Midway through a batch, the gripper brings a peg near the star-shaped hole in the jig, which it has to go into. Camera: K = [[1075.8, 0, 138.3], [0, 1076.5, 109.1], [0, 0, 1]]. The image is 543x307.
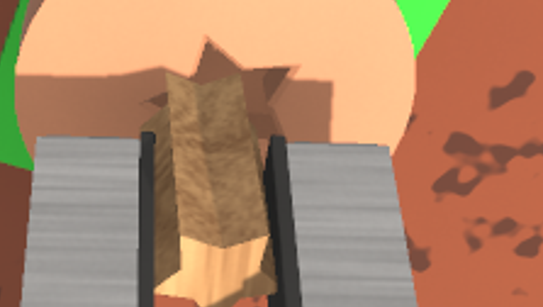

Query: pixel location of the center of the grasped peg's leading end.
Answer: [199, 112]
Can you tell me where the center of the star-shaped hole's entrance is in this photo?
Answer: [225, 106]
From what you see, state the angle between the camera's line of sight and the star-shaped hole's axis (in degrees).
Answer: 34 deg
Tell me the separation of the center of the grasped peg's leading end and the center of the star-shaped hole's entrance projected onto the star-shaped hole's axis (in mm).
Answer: 0.9 mm
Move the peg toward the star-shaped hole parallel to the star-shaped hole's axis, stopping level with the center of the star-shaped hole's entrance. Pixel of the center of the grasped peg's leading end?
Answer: [199, 108]
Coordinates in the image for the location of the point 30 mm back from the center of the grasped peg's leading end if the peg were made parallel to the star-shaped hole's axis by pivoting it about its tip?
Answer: [214, 259]
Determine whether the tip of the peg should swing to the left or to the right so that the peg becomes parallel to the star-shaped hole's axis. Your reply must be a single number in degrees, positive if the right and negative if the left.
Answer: +1
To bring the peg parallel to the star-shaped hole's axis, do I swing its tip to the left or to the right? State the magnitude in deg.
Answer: right, 1 deg
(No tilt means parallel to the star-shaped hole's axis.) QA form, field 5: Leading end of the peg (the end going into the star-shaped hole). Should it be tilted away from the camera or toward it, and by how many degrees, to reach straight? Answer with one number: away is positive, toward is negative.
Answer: 5°
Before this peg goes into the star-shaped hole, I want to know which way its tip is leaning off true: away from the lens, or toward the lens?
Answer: Toward the lens
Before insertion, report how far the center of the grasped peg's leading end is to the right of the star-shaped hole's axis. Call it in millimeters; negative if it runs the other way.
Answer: -3.7
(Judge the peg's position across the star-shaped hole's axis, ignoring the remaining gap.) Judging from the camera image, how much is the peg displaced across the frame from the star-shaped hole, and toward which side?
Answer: 3.7 mm toward the left
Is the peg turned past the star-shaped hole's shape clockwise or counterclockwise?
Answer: counterclockwise
